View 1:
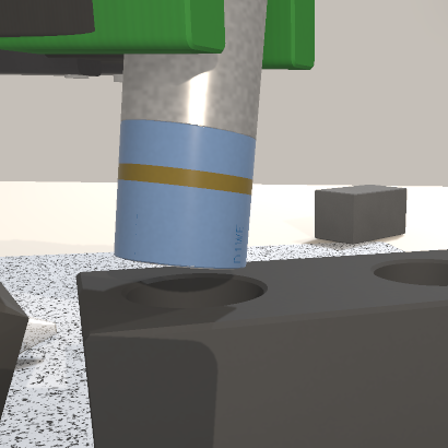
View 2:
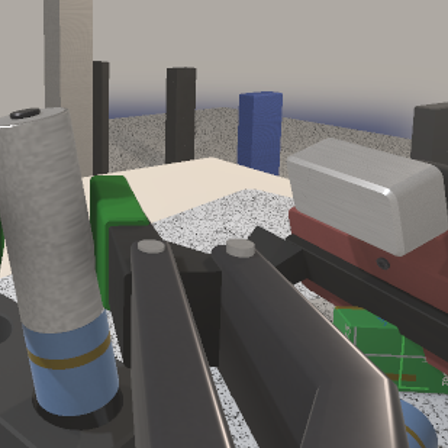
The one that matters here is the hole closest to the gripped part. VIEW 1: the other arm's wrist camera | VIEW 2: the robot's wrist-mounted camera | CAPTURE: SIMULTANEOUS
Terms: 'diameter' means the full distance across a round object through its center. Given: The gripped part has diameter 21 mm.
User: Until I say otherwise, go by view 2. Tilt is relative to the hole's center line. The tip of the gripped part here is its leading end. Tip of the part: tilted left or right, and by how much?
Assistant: Right by 10°
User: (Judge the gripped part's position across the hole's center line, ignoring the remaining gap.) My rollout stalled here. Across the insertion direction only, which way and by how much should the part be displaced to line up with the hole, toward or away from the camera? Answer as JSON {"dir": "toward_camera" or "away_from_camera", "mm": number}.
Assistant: {"dir": "away_from_camera", "mm": 3}
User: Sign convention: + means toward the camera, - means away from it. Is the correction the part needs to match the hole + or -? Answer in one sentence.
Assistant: The correction is -.
